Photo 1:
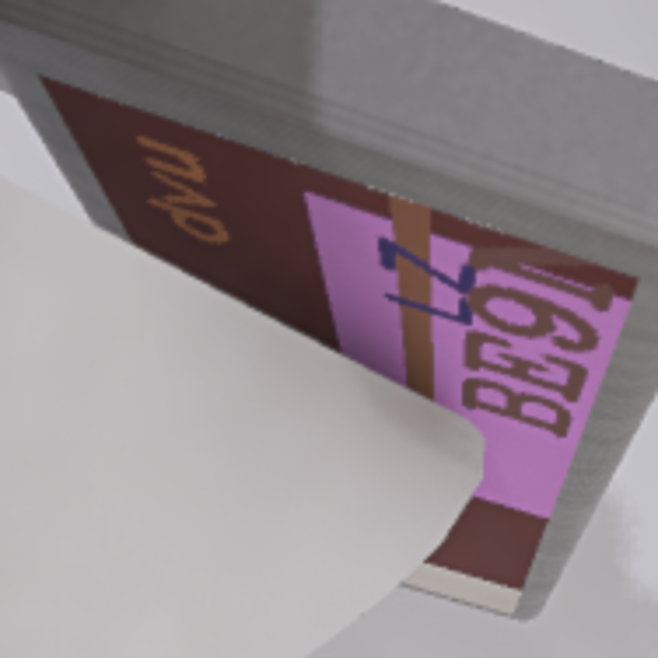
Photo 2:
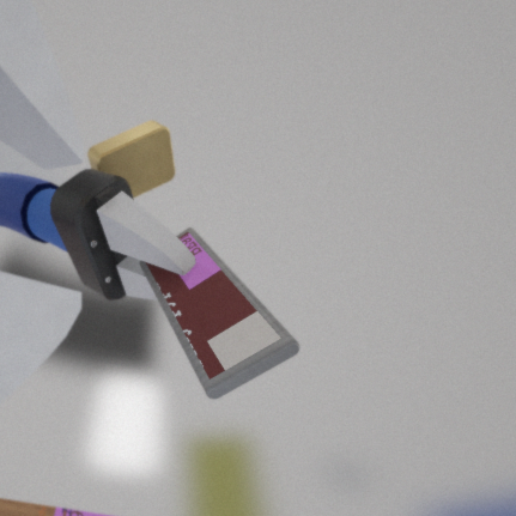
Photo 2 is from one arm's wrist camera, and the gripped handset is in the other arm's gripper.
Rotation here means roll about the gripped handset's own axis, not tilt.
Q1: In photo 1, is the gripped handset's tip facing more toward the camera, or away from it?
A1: Away

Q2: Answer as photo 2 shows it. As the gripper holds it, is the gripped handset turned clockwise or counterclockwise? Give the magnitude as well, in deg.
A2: Counterclockwise, 15.6°

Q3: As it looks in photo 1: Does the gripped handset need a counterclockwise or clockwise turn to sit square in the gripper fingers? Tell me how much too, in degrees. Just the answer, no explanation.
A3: Counterclockwise, 15.6°
